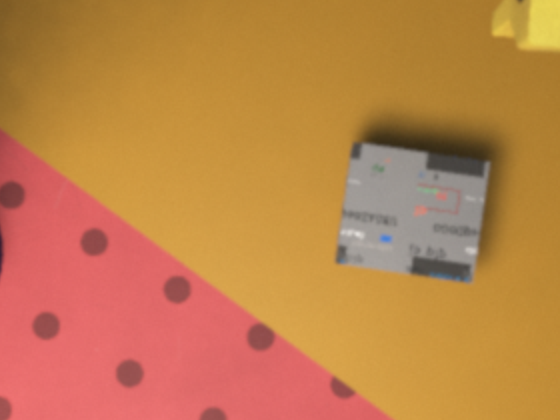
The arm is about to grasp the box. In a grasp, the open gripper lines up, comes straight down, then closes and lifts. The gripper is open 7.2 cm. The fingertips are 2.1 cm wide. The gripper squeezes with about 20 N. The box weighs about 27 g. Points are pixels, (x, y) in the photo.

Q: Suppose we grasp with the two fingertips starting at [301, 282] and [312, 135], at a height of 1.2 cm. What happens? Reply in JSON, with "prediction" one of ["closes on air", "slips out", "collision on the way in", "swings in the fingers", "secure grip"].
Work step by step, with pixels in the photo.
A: Way in: clear.
Between the pads: nothing. They close 0.5 cm to the side of it.
Answer: {"prediction": "closes on air"}
